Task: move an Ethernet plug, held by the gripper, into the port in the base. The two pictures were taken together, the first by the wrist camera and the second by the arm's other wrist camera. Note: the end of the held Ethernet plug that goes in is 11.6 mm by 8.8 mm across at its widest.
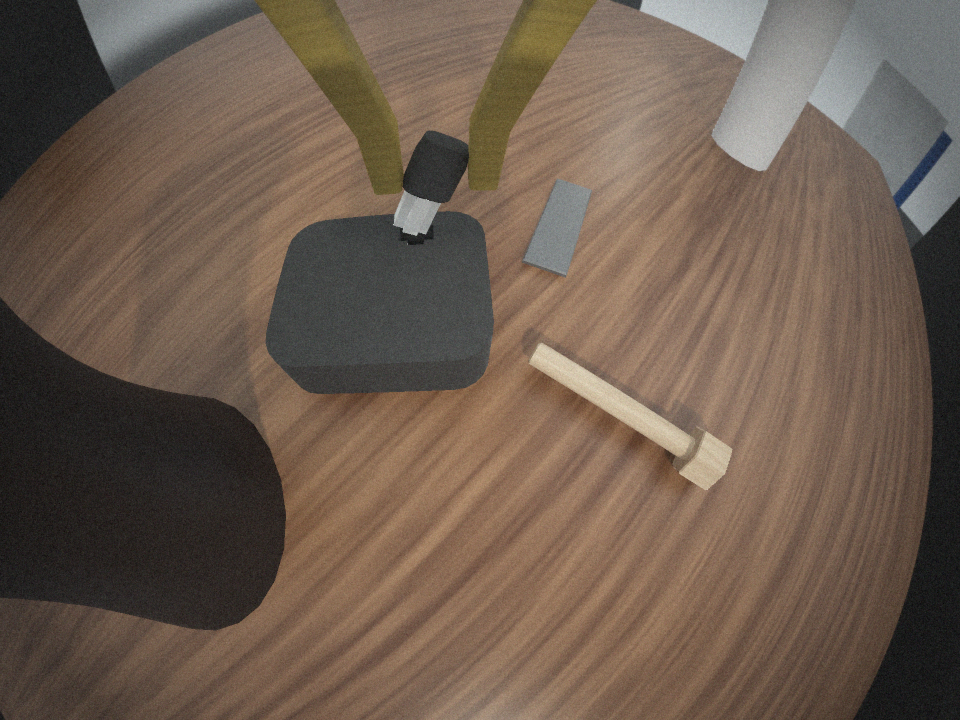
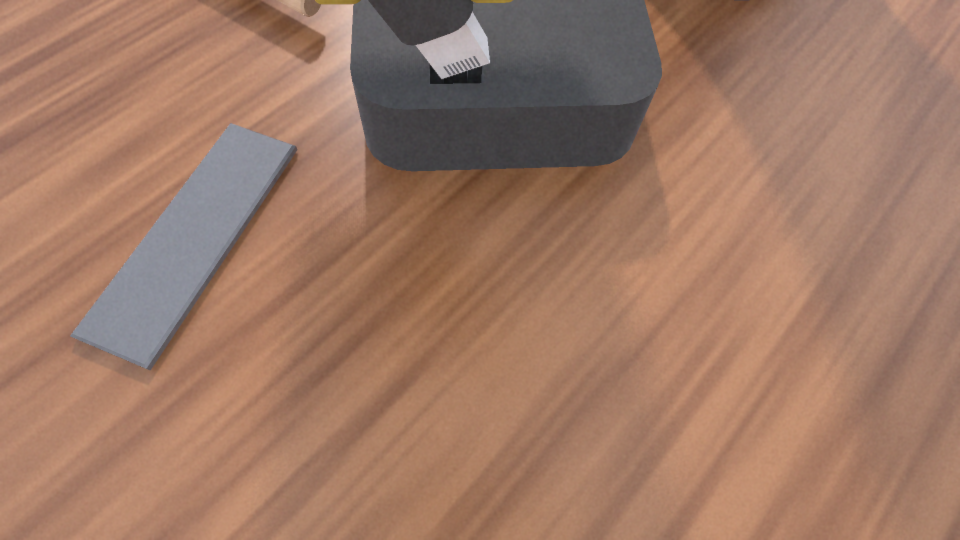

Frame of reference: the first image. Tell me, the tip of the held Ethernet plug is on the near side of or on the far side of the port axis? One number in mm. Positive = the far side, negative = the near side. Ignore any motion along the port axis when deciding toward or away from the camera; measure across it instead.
0.5
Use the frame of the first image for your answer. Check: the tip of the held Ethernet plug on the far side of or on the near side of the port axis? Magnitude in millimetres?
Far side, 0.5 mm
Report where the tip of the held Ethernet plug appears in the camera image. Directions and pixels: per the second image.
[464, 59]
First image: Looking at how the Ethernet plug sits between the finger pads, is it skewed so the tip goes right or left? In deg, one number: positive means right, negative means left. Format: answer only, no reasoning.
-24
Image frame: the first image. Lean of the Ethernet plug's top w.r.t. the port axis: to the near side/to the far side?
Far side
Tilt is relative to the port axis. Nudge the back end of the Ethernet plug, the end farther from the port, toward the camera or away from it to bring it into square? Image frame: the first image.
Toward the camera
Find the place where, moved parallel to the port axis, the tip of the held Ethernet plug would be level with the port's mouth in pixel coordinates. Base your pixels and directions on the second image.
[464, 72]
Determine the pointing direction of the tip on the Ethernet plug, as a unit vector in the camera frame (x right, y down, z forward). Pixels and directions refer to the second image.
[0.37, 0.25, 0.90]
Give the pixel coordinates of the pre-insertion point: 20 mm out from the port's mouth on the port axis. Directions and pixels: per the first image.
[410, 189]
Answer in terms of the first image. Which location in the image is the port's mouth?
[415, 232]
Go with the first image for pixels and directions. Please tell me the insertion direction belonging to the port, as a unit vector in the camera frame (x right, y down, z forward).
[-0.04, 0.43, 0.90]
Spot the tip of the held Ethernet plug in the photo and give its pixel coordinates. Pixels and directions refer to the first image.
[409, 224]
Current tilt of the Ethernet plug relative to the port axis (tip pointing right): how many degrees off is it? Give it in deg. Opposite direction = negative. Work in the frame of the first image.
-25
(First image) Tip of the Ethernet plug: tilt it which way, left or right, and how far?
25° to the right
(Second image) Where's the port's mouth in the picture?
[456, 71]
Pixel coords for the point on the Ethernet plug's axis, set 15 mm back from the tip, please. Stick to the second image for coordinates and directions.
[435, 14]
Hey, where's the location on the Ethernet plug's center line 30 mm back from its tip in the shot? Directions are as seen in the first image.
[443, 151]
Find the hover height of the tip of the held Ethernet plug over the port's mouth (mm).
3.8 mm
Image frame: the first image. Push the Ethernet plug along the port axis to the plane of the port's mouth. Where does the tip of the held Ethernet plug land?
[410, 232]
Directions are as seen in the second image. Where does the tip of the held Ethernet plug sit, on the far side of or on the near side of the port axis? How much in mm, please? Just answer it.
Near side, 0.2 mm
